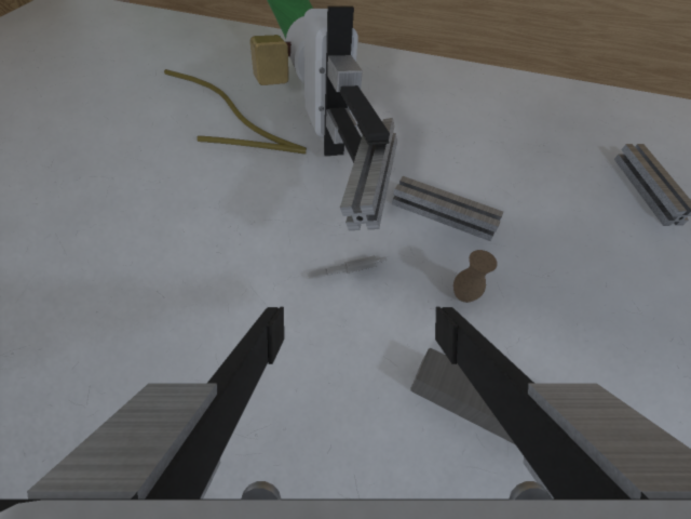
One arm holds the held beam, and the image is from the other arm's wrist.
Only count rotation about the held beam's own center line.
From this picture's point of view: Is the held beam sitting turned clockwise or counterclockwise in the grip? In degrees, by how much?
19° counterclockwise
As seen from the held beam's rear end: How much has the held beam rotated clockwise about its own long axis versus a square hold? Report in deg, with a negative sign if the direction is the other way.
19
